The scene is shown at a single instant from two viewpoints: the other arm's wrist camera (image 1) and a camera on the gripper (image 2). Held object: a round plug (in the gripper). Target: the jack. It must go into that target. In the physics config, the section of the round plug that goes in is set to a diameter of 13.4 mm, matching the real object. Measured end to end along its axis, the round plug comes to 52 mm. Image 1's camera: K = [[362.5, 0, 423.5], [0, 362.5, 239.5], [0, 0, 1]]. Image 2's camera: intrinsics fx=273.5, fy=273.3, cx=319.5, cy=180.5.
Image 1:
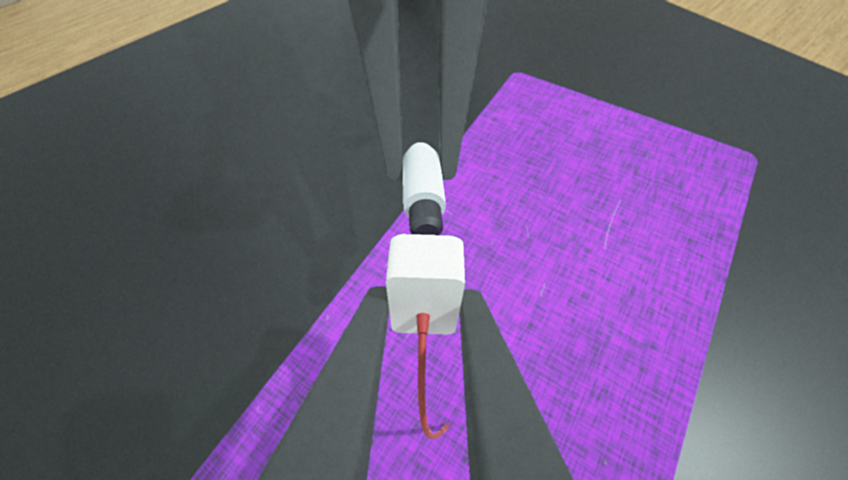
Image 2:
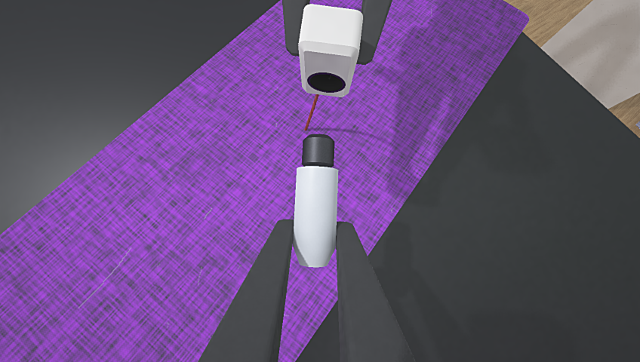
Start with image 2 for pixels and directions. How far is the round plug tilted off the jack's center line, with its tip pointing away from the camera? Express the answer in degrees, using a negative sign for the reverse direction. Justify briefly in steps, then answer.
If it were straight, the round plug would be seen about 72° from end-on
It's seen about 75° from end-on
Its back end leans 75 - 72 = 3° away from the camera, so its tip points towards the camera
Answer: -3

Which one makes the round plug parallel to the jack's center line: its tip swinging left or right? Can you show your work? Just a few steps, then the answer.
Tip at [318, 136]
50 mm back along its center line: [313, 258]
If it were straight, that would be at [302, 258]
The difference has a component of 11.0 px right
At about 2.52 px/mm, that's 11.0 / 2.52 = 4.4 mm
Its back end leans asin(4.4 / 50) = 5° that way, so its tip points left
Answer: Right

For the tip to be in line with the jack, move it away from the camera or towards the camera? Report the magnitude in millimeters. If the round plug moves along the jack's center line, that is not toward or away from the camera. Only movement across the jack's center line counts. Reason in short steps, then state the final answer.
Image 2: tip at [318, 136], jack at [326, 83]
Image 1: tip at [426, 232], jack at [424, 272]
Let g be the gap along the axis, d the offset away from image 2's camera, and s the offset to the right in image 2
s ≈ -0.1 mm
In image 2 it looks 21.5 mm out along the axis: 0.88 g + 0.48 d = 21.5
In image 1 it looks 15.5 mm out along the axis: 0.83 g - 0.55 d - 0.02 s = 15.5
Solving: g = 21.8 mm, d = 4.8 mm
Answer: 4.8 mm towards

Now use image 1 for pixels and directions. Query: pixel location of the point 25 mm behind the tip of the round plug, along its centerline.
[423, 190]

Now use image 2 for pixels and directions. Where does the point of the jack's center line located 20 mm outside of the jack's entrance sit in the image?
[320, 128]

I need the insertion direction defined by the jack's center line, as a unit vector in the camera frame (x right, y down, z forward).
[0.13, -0.98, 0.16]

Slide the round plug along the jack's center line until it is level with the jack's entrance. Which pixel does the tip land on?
[325, 88]

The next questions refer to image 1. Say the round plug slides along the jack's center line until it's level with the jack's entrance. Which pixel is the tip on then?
[425, 280]
